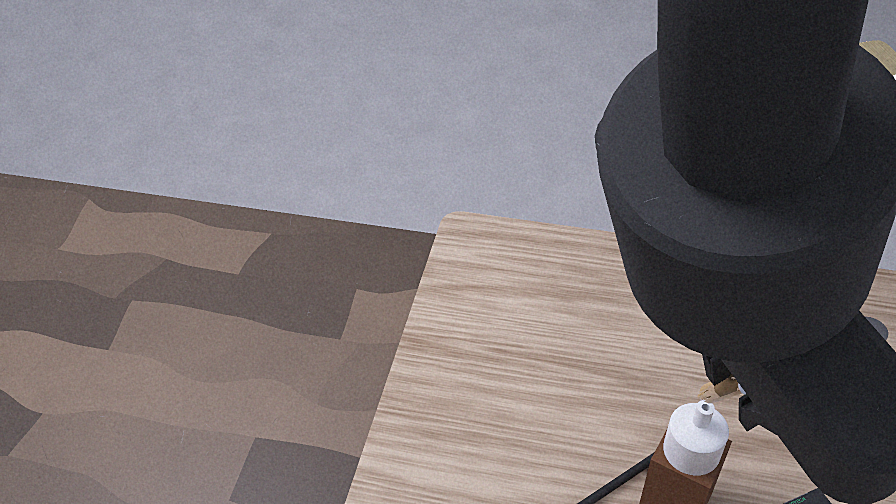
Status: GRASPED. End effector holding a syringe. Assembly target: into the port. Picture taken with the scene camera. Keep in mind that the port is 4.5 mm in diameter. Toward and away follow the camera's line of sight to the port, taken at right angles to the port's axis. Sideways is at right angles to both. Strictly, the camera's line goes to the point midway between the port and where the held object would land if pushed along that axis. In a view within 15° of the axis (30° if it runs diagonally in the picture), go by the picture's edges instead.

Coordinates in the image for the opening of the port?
(705,407)
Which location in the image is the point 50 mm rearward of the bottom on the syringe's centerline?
(730,385)
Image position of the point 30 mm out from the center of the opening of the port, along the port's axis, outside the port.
(716,375)
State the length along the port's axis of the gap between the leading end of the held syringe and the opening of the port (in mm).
9.6 mm
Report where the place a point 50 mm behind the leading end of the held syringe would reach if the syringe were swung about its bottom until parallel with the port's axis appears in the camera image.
(718,339)
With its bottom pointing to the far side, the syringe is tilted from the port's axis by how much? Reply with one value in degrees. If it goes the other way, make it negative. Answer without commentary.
24
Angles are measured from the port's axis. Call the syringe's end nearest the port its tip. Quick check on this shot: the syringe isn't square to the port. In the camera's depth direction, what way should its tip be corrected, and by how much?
Toward the camera, 24°
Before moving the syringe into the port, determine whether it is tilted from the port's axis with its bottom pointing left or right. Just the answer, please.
left
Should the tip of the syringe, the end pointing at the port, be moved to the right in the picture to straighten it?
Yes
